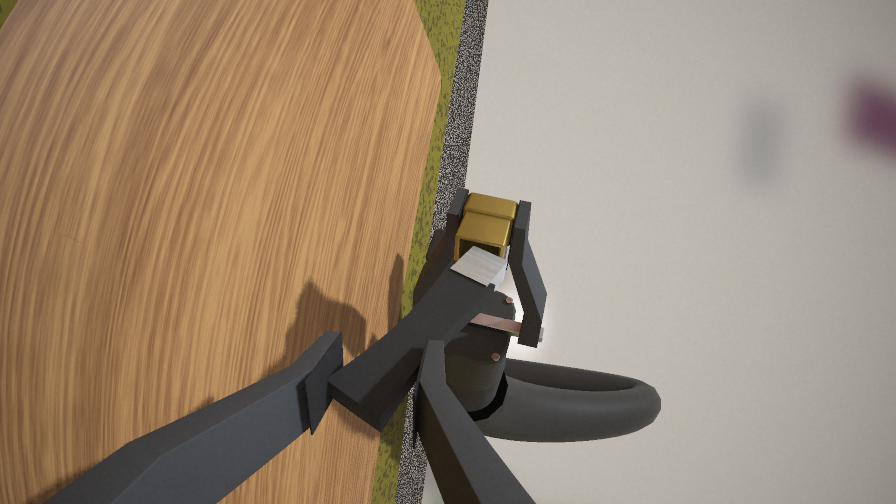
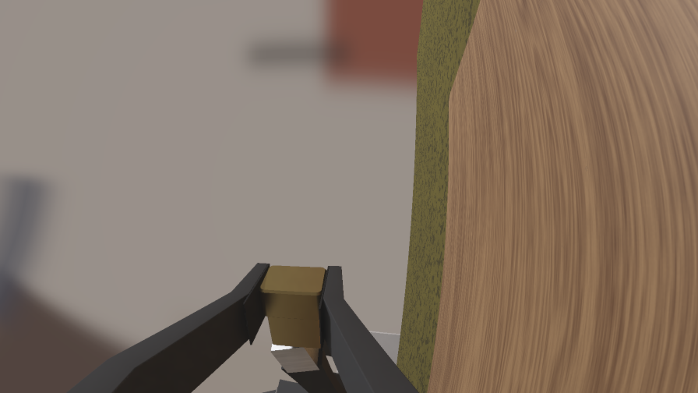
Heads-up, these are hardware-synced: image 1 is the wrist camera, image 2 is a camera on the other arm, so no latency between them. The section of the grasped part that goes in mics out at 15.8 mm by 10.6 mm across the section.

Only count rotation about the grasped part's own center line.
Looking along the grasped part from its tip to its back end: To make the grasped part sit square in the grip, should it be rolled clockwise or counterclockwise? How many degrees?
clockwise, 4°

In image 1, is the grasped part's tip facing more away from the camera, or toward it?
away
